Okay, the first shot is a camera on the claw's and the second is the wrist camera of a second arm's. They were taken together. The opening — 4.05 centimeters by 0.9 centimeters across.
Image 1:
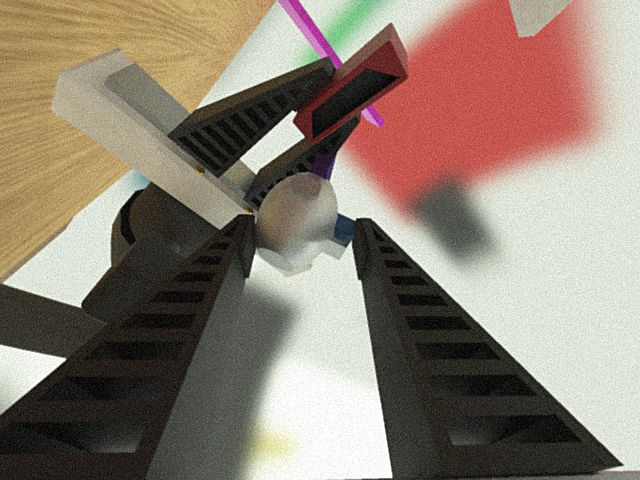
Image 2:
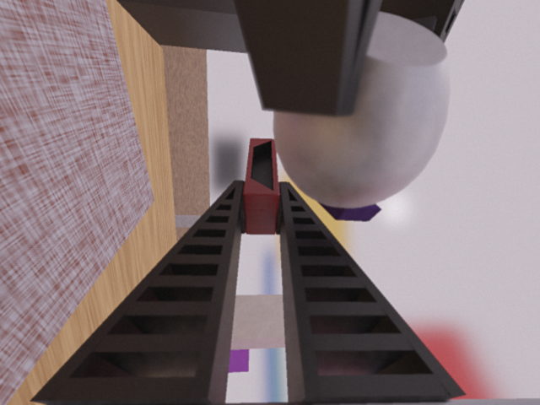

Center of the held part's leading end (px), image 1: (323, 176)
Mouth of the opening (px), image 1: (344, 102)
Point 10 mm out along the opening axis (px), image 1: (340, 114)
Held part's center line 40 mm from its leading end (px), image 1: (282, 248)
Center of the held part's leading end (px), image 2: (317, 190)
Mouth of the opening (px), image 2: (262, 161)
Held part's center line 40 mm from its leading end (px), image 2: (370, 71)
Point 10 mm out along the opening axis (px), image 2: (262, 140)
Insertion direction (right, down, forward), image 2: [-0.04, 0.73, 0.68]
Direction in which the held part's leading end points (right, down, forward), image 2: [-0.05, 0.49, 0.87]
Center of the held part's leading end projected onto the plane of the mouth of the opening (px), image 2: (314, 200)
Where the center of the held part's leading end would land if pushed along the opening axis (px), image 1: (325, 169)
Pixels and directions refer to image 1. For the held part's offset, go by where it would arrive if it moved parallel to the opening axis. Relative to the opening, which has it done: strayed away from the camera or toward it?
away
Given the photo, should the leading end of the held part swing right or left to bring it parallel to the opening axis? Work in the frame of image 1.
Left
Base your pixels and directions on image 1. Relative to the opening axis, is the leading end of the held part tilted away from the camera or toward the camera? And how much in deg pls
Toward, 14°
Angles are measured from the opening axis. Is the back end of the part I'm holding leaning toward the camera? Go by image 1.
No.
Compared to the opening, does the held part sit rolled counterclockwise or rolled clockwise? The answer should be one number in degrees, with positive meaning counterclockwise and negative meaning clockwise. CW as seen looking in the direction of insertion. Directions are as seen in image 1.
38
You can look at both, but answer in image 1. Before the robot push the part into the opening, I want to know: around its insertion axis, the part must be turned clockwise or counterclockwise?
Clockwise
